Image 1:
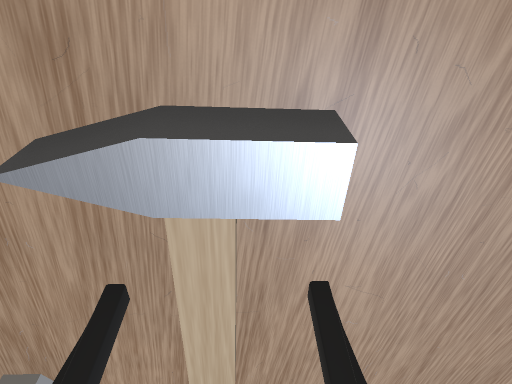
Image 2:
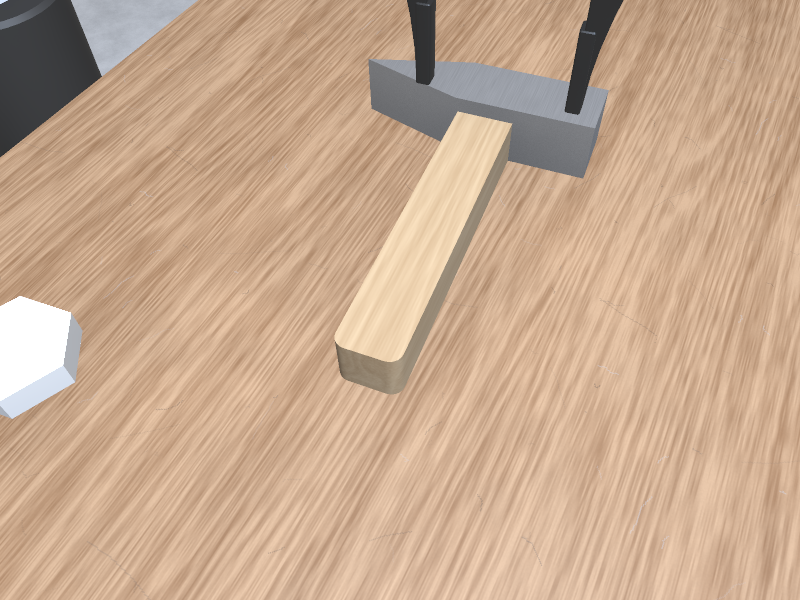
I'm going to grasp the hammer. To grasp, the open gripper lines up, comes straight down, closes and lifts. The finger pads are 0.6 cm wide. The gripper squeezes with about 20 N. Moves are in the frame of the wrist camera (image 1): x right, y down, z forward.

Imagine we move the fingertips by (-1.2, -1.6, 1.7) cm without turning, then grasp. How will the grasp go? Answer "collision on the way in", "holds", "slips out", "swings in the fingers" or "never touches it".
never touches it

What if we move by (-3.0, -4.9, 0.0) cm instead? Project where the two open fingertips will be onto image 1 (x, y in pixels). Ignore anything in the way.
(41, 149) and (222, 148)

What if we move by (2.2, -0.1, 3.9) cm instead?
(208, 263) and (341, 262)

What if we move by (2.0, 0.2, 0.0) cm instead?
(188, 297) and (366, 294)

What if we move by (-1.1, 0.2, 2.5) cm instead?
(126, 278) and (273, 276)
